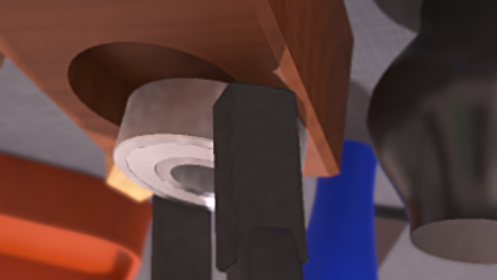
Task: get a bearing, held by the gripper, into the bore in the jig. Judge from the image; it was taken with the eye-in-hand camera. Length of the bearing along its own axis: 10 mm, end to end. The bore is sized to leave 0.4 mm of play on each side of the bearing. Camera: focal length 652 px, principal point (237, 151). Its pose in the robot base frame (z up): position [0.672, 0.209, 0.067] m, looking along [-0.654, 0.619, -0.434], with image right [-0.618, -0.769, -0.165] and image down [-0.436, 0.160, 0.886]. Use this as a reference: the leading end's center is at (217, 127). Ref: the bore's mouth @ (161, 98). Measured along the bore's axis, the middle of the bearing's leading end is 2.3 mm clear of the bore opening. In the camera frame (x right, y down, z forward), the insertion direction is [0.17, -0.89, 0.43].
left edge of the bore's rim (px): (67, 76)
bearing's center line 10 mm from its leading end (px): (205, 179)
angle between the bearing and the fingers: 12 degrees
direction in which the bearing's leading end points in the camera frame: [0.19, -0.90, 0.40]
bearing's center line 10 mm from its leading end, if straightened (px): (206, 179)
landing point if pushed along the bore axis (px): (219, 115)
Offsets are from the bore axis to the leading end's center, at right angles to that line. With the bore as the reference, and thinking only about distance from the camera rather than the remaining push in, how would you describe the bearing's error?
Further from the camera than the target
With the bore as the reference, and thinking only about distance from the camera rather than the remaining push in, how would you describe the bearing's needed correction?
Closer to the camera
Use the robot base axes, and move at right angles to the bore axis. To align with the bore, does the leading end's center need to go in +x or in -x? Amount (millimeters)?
+x, 8.7 mm
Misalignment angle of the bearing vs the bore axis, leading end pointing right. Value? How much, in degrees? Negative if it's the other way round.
1
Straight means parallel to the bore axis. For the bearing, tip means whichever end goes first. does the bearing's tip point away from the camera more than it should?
no
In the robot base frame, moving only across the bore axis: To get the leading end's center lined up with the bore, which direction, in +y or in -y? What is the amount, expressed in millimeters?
+y, 6.1 mm
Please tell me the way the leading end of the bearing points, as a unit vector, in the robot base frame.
[0.01, -0.04, -1.00]
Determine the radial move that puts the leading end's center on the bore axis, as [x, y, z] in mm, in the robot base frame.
[8.7, 6.1, 0.0]
